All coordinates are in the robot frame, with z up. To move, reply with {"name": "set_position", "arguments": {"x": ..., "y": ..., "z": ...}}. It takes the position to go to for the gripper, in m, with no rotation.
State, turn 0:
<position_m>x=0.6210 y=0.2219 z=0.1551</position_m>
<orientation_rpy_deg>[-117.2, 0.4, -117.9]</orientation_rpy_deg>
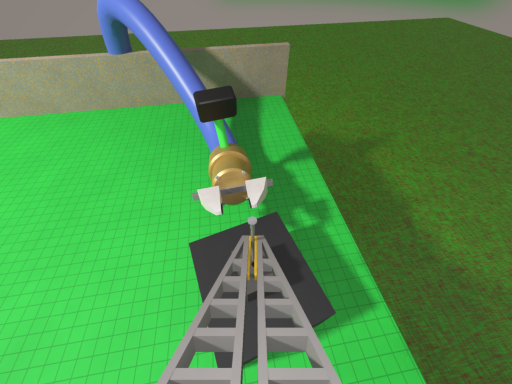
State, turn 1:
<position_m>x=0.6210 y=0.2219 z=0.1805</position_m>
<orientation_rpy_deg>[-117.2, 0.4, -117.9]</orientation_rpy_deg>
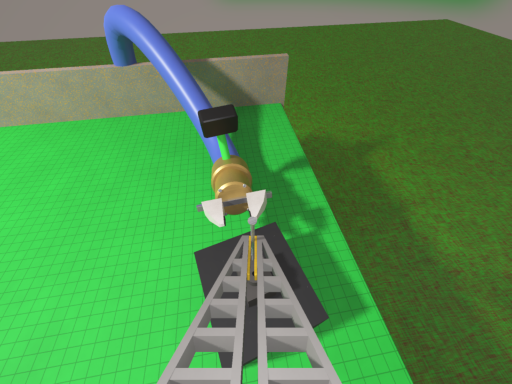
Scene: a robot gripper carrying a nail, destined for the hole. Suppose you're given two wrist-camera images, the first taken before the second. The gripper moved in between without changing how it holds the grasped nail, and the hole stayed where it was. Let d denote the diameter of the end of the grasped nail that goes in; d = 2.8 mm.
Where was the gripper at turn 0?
x=0.6210 y=0.2219 z=0.1551
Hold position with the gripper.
{"name": "set_position", "arguments": {"x": 0.6210, "y": 0.2219, "z": 0.1805}}
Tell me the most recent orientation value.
[-117.2, 0.4, -117.9]
